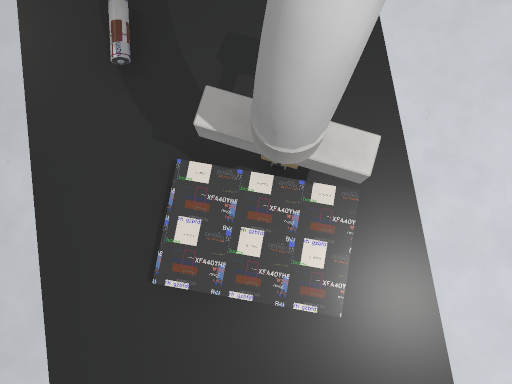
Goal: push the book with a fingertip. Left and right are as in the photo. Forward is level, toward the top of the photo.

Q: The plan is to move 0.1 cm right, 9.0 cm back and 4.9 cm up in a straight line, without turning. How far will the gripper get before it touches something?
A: About 1.0 cm
